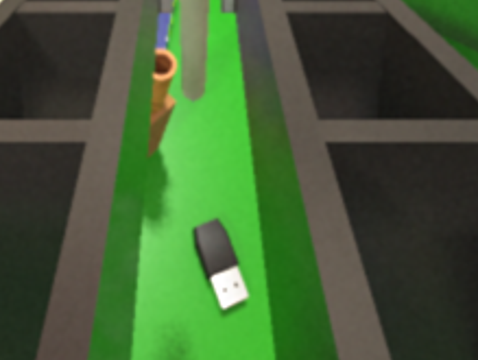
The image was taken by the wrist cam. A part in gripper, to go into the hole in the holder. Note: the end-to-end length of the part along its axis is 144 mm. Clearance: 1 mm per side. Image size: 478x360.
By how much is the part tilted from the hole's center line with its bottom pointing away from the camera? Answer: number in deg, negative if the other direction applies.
6

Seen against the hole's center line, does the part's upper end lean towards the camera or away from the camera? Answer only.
Towards

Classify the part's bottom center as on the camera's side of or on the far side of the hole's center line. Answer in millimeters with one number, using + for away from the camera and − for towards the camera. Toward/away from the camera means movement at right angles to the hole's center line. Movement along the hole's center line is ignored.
-26.1

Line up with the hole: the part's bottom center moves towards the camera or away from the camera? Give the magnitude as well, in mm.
Away, 26.1 mm

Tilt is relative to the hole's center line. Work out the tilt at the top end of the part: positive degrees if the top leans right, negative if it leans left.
-8°

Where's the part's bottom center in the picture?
(193, 101)

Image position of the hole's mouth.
(160, 64)

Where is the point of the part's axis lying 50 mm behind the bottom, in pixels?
(194, 31)

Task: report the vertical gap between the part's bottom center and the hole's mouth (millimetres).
35.4 mm

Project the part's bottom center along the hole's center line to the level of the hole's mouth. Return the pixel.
(175, 142)
